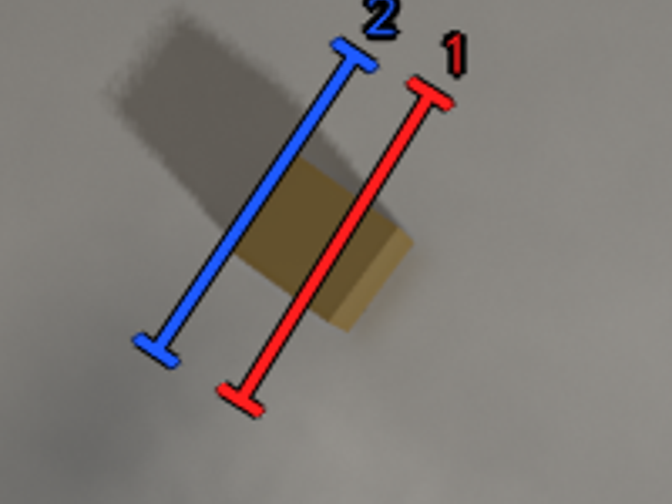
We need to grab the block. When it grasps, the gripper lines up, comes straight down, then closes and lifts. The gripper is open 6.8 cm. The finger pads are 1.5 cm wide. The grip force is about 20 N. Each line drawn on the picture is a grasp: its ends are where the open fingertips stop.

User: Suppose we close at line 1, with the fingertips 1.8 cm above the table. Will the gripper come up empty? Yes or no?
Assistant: No
